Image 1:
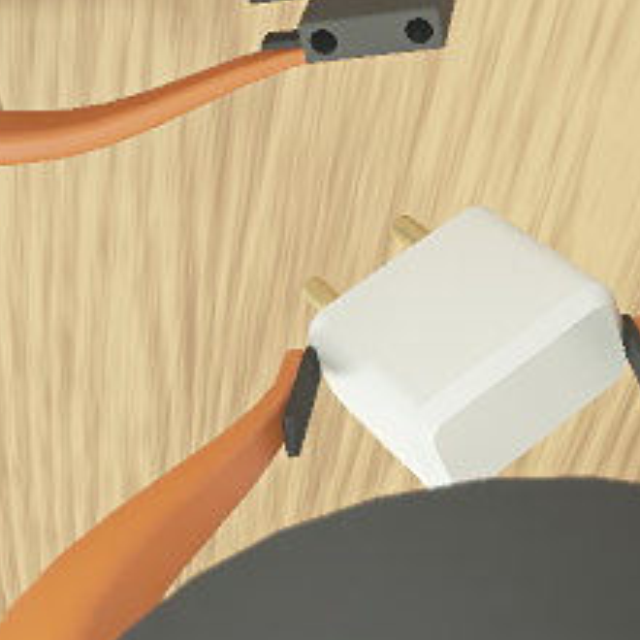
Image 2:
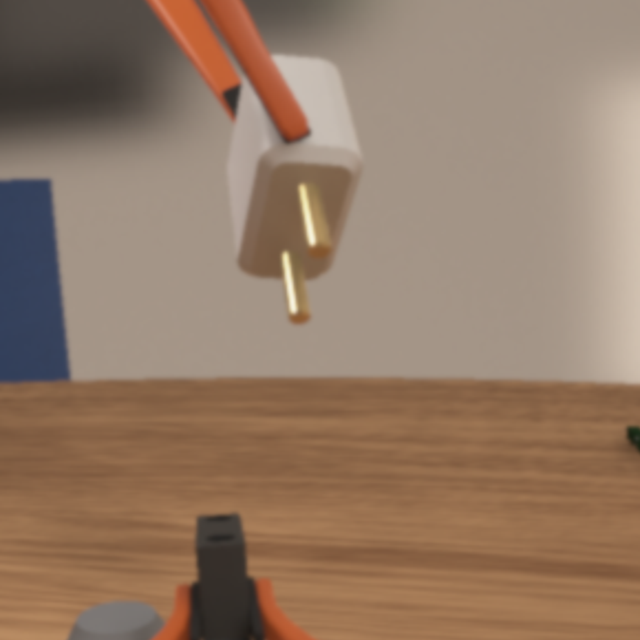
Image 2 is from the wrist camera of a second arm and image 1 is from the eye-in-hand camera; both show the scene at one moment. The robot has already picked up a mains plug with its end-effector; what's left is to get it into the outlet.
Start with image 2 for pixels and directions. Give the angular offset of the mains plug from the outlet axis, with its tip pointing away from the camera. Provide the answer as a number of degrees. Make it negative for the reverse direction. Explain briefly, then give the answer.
If it were straight, the mains plug would be seen about 92° from end-on
It's seen about 131° from end-on
Its tail end leans 131 - 92 = 39° away from the camera, so its tip points toward the camera
=> -39
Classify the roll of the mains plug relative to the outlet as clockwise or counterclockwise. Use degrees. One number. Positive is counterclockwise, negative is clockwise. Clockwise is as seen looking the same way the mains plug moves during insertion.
9
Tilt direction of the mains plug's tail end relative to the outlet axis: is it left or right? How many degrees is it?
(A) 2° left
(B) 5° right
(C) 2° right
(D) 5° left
A
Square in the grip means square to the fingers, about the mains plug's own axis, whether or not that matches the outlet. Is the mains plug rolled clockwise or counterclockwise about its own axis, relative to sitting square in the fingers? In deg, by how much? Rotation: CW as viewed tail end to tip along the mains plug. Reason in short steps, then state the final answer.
Across its tip, its midline runs from [298, 286] to [320, 287]
Square in the fingers, that would run from [298, 288] to [320, 285]
So it's rolled about 14° counterclockwise
=> 14° counterclockwise
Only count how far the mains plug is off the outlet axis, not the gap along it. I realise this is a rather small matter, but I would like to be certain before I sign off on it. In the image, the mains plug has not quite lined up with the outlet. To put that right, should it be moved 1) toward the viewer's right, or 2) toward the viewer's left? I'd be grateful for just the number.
2
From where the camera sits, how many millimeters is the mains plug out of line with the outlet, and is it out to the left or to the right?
20.0 mm, to the right
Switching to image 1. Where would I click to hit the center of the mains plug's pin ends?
[356, 255]
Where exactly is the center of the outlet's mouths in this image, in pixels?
[370, 36]
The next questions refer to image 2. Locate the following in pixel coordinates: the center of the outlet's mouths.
[219, 527]
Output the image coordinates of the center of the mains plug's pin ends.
[309, 287]
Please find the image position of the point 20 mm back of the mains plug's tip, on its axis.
[297, 213]
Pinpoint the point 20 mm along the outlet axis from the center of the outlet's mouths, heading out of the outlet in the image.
[211, 423]
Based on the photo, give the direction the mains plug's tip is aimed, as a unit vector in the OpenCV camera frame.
[0.06, 0.89, -0.45]
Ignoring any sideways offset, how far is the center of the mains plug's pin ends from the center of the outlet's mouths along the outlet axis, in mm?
44.5 mm
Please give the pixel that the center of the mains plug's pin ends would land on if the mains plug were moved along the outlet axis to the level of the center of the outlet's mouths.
[323, 520]
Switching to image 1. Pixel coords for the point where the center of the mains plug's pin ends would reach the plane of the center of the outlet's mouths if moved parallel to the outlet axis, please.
[390, 125]
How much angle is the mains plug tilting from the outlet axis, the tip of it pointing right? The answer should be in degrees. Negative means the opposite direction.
-34
